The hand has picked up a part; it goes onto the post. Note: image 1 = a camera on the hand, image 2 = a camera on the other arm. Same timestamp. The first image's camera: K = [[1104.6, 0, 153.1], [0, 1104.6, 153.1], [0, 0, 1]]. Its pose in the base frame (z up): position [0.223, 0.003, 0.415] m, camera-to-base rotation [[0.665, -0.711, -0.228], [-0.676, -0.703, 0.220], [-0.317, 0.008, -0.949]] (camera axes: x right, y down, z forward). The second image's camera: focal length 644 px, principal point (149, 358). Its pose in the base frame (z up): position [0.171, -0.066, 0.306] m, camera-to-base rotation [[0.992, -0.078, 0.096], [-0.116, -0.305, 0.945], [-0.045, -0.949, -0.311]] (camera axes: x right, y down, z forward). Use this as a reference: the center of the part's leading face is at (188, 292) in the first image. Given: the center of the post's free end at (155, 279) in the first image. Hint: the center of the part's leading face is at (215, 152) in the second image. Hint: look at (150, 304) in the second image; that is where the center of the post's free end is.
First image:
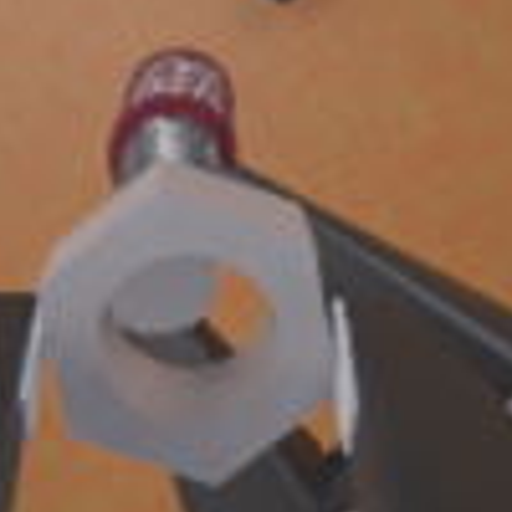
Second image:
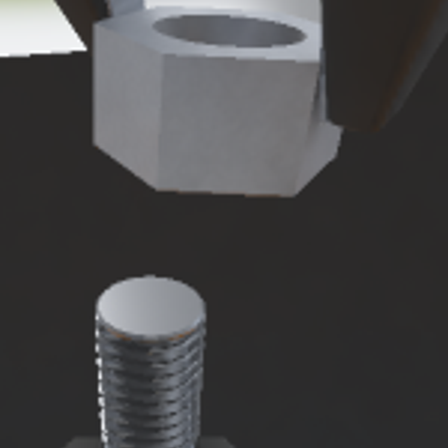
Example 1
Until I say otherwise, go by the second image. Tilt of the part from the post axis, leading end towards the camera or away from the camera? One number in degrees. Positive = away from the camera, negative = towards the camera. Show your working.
Leading end at (215, 152)
10 mm back along its center line: (225, 64)
If it were straight, that would be at (221, 65)
The difference has a component of 0.7 px away from the camera
At about 2.48 px/mm, that's 0.7 / 2.48 = 0.3 mm
Its tail end leans asin(0.3 / 10) = 2° that way, so its leading end points towards the camera
Final answer: -2

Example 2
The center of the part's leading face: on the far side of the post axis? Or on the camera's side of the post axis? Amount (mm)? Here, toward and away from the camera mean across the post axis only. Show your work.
The second image: leading end at (215, 152), post at (150, 304)
The first image: leading end at (188, 292), post at (155, 279)
Let g be the gap along the axis, d the offset away from the second image's camera, and s the offset to the right in the second image
s ≈ 7.8 mm
In the second image it looks 18.5 mm out along the axis: 0.83 g + 0.56 d - 0.03 s = 18.5
In the first image it looks 0.8 mm out along the axis: 0.37 g - 0.65 d - 0.66 s = 0.8
Solving: g = 20.8 mm, d = 2.7 mm
Final answer: 2.7 mm to the far side

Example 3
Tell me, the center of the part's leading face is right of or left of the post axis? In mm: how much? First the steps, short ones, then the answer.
Leading end at (215, 152), post at (150, 304)
Gap along the axis ≈ 20.9 mm
Pushed straight on, it lands at (206, 295)
Its miss has a component of 55.4 px right
Scale that way ≈ 7.08 px/mm
Offset = 55.4 / 7.08 = 7.8 mm
Final answer: 7.8 mm right
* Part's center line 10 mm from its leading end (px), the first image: (188, 327)
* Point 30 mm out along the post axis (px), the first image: (140, 393)
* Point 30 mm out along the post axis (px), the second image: (150, 79)
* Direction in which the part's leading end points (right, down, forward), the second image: [-0.05, 0.79, 0.61]
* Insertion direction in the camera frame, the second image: [0.00, 0.78, 0.63]
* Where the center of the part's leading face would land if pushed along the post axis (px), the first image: (192, 227)

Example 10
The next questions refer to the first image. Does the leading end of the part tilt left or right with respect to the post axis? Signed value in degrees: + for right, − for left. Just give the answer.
-1

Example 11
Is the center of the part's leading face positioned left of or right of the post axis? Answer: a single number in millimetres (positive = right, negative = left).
3.9
